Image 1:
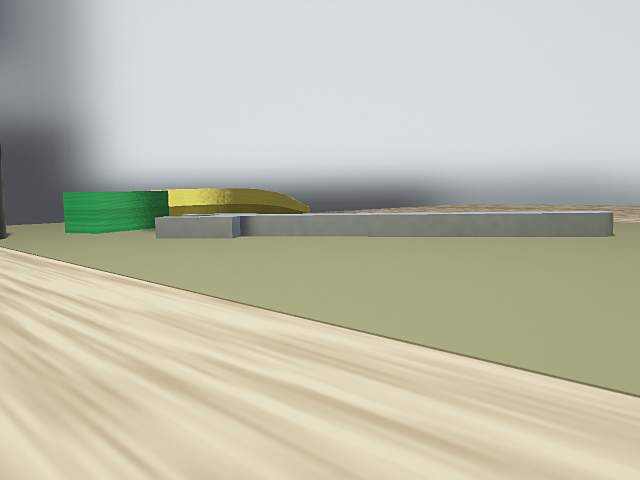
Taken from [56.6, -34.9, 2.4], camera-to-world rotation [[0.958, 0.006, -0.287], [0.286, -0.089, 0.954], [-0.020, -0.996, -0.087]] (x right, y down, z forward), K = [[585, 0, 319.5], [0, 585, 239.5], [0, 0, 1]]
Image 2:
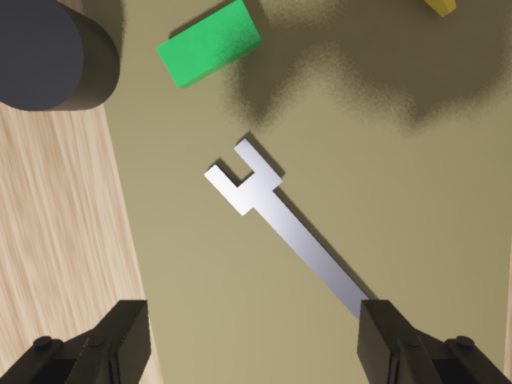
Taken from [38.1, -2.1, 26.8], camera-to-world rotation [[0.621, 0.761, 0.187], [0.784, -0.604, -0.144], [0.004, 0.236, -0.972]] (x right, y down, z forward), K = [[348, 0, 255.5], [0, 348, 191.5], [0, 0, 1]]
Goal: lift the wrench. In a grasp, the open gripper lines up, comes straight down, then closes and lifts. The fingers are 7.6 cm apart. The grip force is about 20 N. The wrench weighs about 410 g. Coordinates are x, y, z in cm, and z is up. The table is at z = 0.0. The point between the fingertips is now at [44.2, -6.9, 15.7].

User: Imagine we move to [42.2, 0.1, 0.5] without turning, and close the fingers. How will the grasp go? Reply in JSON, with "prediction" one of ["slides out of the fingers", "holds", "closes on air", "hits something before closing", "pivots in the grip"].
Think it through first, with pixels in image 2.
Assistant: Open fingertips: [261, 132] and [362, 132]
Their height above the table: 0.5 cm
Way in: a finger hits the wrench at [253, 147].
Answer: {"prediction": "hits something before closing"}
